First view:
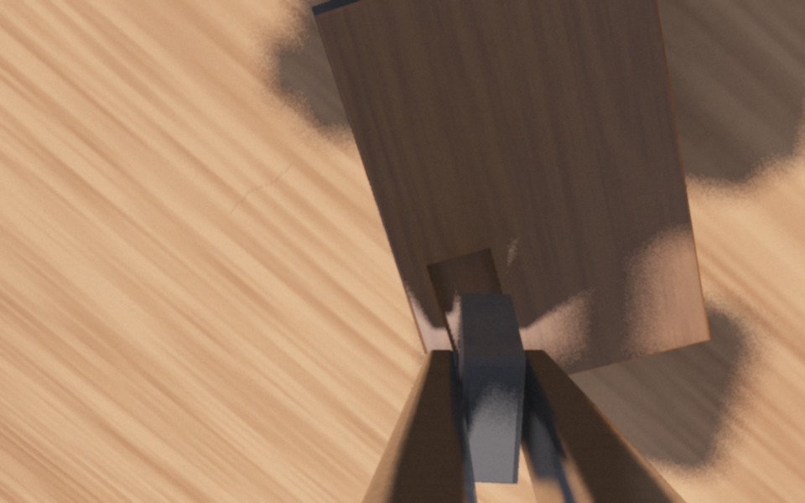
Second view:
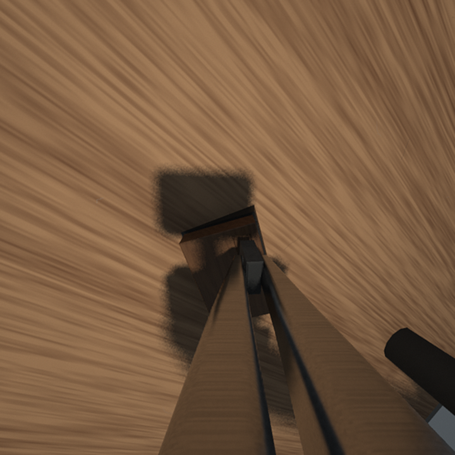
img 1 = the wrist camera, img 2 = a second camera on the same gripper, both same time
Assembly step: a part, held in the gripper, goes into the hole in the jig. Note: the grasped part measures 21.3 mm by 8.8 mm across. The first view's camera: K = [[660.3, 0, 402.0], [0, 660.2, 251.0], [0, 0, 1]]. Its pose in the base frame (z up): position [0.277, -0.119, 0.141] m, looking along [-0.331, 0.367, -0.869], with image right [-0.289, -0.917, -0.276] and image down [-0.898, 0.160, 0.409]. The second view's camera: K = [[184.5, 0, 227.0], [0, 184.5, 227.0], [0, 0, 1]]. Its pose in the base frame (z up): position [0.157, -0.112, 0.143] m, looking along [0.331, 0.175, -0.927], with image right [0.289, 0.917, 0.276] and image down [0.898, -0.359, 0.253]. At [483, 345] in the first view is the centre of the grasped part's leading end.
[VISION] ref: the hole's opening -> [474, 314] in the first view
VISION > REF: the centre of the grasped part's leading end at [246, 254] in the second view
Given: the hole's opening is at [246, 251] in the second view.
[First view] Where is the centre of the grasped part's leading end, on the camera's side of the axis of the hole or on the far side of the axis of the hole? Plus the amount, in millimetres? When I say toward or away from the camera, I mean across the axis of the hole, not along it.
3 mm to the far side

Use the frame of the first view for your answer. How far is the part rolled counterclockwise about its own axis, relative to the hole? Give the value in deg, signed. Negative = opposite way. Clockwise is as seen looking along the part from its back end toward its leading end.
-17

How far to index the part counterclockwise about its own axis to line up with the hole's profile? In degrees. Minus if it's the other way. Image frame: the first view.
17

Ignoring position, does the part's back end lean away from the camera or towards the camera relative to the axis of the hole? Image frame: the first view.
towards

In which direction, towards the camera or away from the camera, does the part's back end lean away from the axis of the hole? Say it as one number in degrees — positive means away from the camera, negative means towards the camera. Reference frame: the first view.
-3

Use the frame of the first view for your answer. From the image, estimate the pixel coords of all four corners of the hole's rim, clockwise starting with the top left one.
[426, 265], [490, 247], [520, 359], [460, 375]

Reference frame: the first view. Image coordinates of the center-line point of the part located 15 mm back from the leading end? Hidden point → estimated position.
[487, 386]

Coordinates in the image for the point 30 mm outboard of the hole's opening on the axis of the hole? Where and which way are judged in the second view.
[251, 276]

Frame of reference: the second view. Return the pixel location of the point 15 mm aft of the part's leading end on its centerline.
[250, 267]

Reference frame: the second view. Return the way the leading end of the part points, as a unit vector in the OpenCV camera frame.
[-0.07, -0.38, 0.92]

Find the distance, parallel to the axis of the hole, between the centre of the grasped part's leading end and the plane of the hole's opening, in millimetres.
8 mm

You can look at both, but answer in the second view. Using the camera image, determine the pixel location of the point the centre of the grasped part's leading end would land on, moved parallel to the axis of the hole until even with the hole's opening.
[245, 248]

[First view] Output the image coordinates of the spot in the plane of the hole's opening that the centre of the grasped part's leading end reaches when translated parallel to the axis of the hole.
[478, 325]
